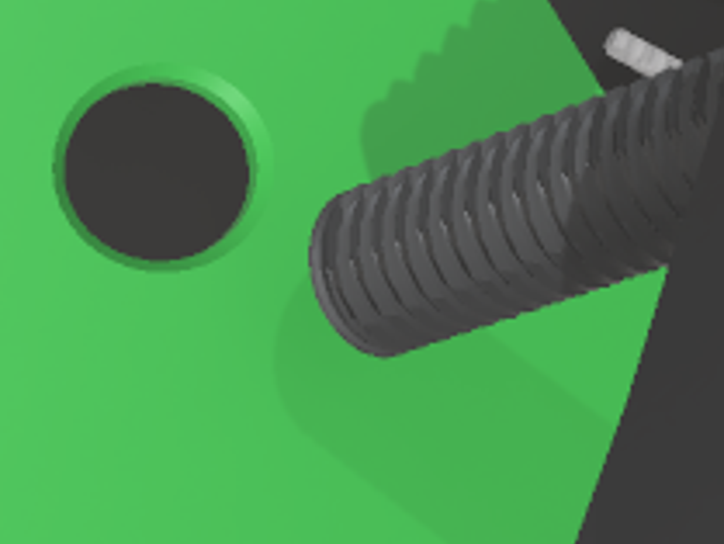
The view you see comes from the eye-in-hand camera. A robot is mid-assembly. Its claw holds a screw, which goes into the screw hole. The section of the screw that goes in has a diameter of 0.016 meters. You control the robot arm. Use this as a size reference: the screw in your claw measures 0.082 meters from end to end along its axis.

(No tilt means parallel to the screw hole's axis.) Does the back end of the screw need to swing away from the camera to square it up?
No
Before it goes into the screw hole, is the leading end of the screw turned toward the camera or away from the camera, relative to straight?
toward
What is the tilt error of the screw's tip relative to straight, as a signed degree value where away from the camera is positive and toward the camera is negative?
-27°
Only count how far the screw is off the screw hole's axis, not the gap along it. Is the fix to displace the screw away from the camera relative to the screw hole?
No
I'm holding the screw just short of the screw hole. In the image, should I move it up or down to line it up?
up
